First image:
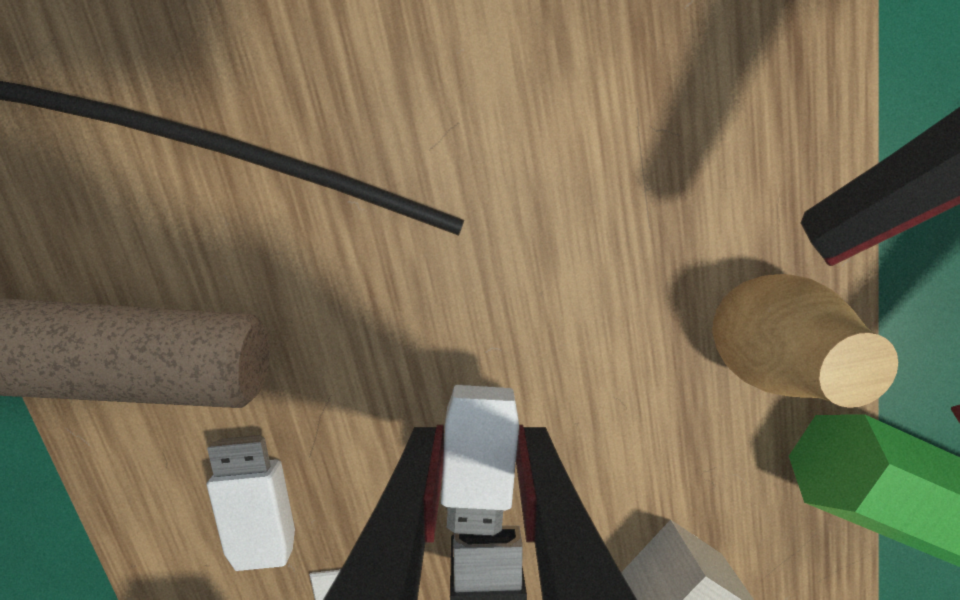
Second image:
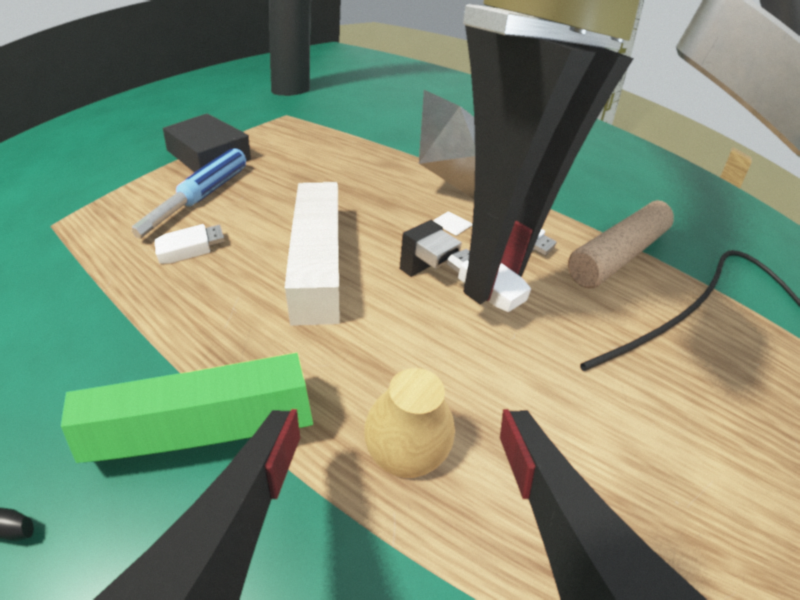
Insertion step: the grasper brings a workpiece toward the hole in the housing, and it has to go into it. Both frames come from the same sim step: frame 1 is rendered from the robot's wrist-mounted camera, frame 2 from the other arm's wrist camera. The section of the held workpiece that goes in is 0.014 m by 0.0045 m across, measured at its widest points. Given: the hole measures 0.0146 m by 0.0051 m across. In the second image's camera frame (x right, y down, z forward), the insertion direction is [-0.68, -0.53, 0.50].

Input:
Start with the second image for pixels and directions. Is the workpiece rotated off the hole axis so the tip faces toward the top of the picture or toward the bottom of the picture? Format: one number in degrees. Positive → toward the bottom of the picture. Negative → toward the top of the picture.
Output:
-2.3
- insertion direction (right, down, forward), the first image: [0.00, 0.97, 0.24]
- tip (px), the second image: (457, 255)
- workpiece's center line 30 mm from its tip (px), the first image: (481, 421)
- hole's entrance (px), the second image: (448, 255)
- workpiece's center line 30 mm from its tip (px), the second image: (506, 290)
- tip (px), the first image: (474, 528)
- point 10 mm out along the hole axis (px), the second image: (465, 266)
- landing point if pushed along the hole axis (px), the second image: (453, 252)
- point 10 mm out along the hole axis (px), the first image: (487, 502)
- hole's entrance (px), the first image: (487, 536)
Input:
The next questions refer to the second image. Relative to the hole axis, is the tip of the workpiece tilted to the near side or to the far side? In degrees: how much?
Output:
far side, 3.0 degrees
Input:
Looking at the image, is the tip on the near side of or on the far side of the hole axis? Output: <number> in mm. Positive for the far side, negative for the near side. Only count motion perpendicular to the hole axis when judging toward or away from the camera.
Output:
2
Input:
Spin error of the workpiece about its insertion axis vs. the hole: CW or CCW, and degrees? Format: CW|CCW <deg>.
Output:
CW 2.3
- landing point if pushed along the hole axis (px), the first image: (474, 537)
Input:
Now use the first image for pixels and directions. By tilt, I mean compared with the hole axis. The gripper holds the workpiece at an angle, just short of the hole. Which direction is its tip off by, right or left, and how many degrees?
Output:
Left, 3.7 degrees
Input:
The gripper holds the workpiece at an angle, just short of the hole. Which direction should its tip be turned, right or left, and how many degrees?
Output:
Right, 3.7 degrees
